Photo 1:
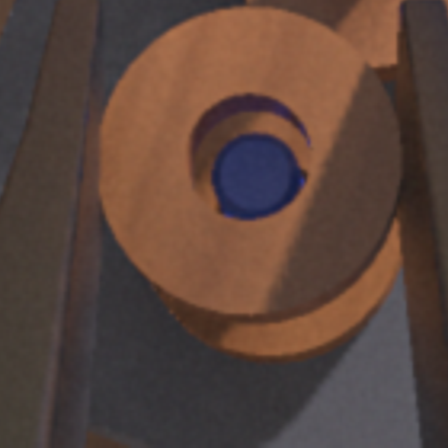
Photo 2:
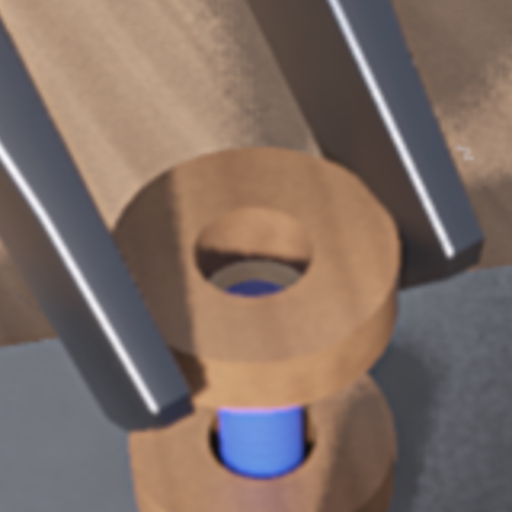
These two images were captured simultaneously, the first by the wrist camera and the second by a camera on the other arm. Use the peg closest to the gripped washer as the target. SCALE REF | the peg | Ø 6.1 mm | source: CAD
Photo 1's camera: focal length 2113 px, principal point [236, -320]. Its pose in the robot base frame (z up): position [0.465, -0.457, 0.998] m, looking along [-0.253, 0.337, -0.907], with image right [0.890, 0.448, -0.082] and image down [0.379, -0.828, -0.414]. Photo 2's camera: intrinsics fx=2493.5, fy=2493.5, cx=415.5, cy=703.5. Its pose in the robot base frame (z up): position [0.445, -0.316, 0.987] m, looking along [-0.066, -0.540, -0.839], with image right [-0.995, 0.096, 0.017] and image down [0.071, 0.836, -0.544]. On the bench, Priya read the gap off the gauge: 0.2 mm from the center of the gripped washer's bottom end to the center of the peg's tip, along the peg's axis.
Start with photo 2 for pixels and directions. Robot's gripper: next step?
It's lined up and straight, so slide it straight on.
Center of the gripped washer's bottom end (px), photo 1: [254, 172]
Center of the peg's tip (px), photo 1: [255, 174]
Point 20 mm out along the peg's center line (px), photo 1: [230, 106]
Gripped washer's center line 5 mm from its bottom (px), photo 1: [248, 157]
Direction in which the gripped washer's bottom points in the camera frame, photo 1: [0.08, 0.41, 0.91]
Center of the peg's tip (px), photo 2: [255, 305]
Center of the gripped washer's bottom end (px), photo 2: [256, 304]
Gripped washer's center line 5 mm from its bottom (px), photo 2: [253, 255]
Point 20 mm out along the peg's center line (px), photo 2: [243, 93]
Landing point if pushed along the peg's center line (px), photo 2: [256, 306]
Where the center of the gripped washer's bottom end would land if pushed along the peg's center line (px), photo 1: [254, 173]
